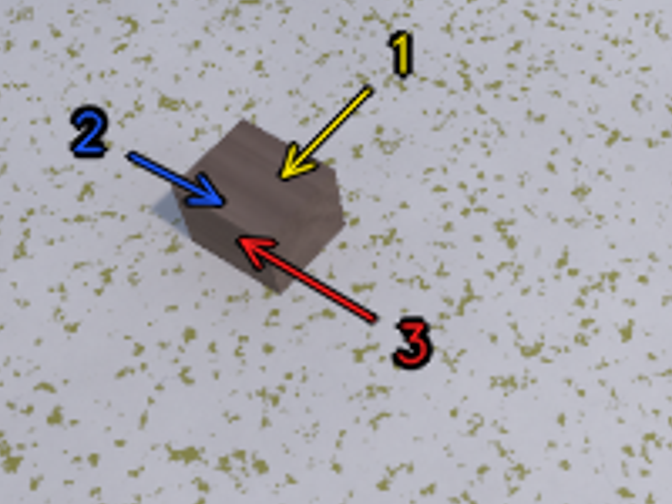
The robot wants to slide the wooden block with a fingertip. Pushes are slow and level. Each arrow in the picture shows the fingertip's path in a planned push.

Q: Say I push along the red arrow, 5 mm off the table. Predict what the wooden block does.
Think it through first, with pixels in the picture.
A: The push goes from [372, 318] to [242, 241].
In the picture, it goes mostly left.
The center of mass is at [261, 206]. Projected to the push's height, it's at [265, 220].
The push's line passes below the center of mass.
Pushing left, below the center of mass, turns it clockwise.
Answer: It slides, and turns clockwise by about 55° (seen from above).
